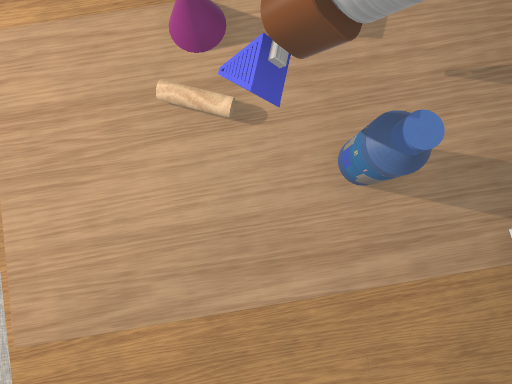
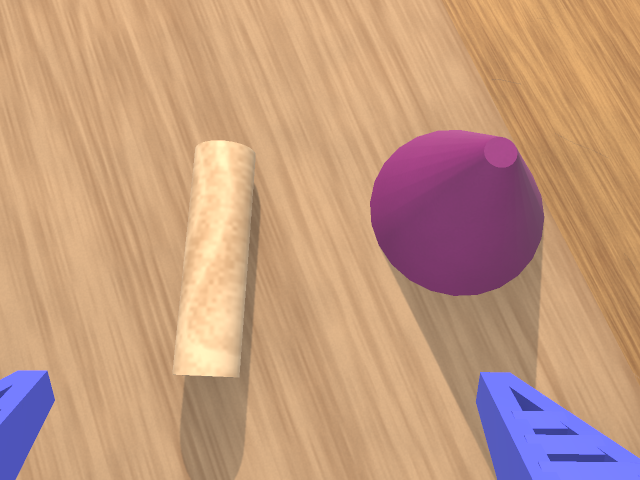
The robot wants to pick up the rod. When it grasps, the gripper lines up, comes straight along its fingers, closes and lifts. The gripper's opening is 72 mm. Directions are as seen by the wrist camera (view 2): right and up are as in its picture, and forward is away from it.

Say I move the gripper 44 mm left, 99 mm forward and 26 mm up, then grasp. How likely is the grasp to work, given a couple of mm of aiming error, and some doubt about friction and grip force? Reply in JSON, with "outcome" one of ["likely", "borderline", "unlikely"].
{"outcome": "likely"}

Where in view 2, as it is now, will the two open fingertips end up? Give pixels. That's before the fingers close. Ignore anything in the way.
[58, 234] and [269, 235]

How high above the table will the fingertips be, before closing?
16 mm
